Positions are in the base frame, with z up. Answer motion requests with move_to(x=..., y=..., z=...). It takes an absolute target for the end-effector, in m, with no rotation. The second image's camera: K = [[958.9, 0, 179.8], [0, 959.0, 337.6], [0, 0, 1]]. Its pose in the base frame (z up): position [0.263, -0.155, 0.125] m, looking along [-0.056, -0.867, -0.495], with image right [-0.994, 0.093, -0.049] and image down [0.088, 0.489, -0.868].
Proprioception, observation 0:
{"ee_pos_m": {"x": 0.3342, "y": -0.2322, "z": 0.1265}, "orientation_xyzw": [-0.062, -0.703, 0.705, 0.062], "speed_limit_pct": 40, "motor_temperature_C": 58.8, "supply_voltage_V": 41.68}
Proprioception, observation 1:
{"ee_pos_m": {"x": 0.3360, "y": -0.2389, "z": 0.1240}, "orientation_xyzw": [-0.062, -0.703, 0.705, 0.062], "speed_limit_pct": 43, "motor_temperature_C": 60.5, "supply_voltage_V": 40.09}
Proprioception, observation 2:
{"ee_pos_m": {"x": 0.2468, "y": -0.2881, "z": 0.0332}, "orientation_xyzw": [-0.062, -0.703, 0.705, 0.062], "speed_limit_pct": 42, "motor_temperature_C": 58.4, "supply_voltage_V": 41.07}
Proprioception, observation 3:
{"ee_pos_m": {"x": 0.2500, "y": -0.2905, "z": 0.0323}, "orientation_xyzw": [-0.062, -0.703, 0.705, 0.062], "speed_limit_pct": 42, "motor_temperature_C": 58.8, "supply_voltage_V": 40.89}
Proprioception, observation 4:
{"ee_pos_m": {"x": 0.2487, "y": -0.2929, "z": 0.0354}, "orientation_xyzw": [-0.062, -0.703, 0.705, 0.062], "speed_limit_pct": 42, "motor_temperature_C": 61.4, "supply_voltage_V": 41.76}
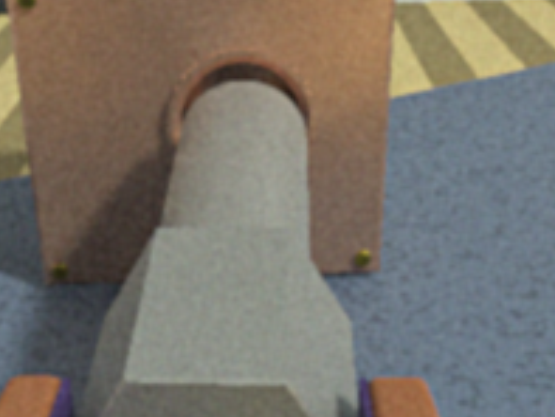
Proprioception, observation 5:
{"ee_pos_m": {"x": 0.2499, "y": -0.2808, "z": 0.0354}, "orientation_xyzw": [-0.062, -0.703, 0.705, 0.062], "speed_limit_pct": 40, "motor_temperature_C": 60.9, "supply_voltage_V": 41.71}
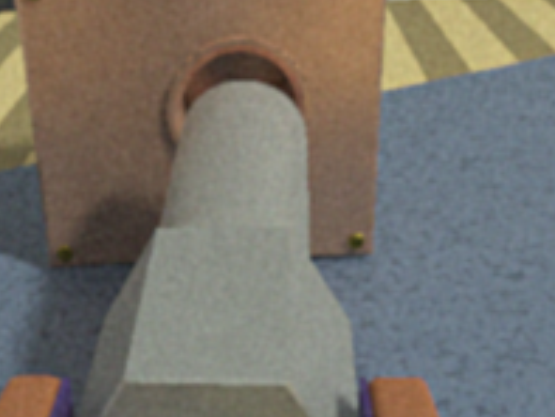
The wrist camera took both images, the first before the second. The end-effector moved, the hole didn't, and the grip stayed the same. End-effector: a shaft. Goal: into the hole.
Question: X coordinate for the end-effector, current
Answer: 0.2499 m
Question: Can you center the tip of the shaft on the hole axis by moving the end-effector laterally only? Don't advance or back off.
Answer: move_to(x=0.2497, y=-0.2808, z=0.0354)
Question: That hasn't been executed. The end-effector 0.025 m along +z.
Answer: move_to(x=0.2499, y=-0.2808, z=0.0604)
